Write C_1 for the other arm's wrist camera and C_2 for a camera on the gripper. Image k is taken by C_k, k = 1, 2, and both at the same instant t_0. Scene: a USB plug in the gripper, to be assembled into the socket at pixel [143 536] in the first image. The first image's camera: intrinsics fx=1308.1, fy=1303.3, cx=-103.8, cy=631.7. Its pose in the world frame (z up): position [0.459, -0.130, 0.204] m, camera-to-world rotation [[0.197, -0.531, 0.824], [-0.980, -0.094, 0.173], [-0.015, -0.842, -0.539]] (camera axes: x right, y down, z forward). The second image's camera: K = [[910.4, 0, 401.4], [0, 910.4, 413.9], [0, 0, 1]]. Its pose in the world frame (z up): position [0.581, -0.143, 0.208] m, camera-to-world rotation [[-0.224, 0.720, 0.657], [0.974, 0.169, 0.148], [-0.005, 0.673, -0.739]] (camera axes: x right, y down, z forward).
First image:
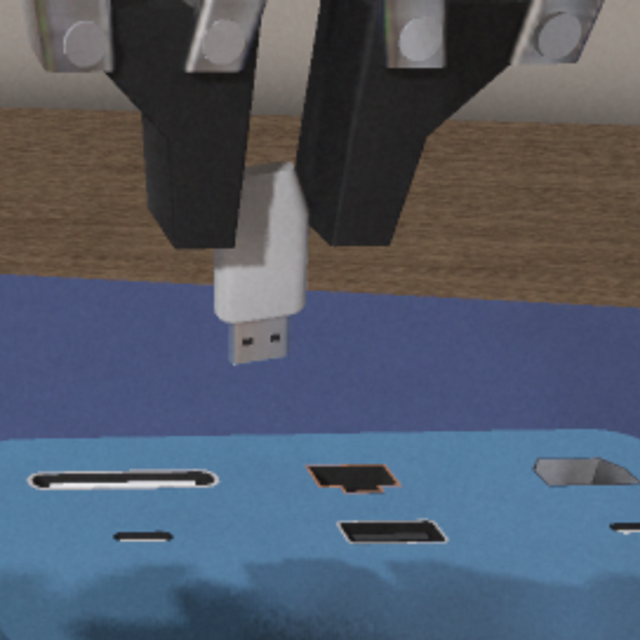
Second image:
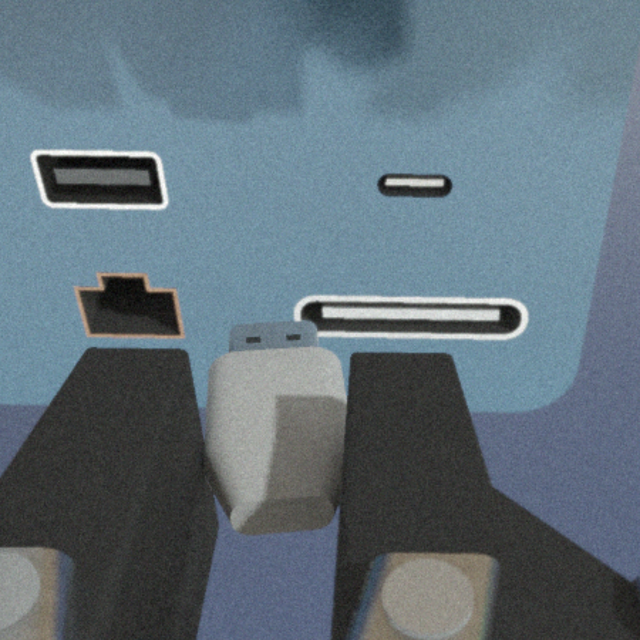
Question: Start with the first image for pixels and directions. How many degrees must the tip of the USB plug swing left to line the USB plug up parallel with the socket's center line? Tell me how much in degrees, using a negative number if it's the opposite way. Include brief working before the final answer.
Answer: Tip at (258, 357)
20 mm back along its center line: (261, 216)
If it were straight, that would be at (279, 208)
The difference has a component of 17.5 px left
At about 8.1 px/mm, that's 17.5 / 8.1 = 2.2 mm
Its tail end leans asin(2.2 / 20) = 6° that way, so its tip points right
Answer: 6

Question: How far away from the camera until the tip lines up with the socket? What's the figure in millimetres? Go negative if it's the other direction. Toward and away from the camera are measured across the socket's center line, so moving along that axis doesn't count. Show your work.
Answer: The first image: tip at (258, 357), socket at (143, 536)
The second image: tip at (273, 332), socket at (414, 185)
Let g be the gap along the axis, d the offset away from the first image's camera, and s the offset to the right in the first image
s ≈ 12.9 mm
In the first image it looks 25.6 mm out along the axis: 0.88 g + 0.47 d - 0.02 s = 25.6
In the second image it looks 13.3 mm out along the axis: 0.47 g + 0.84 d - 0.25 s = 13.3
Solving: g = 26.9 mm, d = 4.6 mm
Answer: -4.6

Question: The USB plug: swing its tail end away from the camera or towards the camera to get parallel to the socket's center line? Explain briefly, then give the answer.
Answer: If it were straight, the USB plug would be seen about 70° from end-on
It's seen about 61° from end-on
Its tail end leans 70 - 61 = 9° towards the camera, so its tip points away from the camera
Answer: away
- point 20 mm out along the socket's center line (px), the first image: (156, 409)
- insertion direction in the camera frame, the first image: [0.01, 0.84, 0.54]
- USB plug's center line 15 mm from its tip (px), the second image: (278, 425)
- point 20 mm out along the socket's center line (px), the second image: (416, 283)
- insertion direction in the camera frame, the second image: [0.00, -0.67, 0.74]
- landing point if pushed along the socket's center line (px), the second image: (298, 193)
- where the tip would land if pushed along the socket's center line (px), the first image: (234, 531)

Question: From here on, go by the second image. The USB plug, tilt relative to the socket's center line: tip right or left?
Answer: left

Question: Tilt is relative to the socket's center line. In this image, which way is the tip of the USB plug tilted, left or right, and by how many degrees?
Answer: Left, 7 degrees

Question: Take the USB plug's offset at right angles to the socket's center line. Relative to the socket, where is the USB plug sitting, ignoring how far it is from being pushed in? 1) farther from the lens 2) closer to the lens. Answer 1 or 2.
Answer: 1

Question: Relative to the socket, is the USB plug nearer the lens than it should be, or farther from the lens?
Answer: Farther
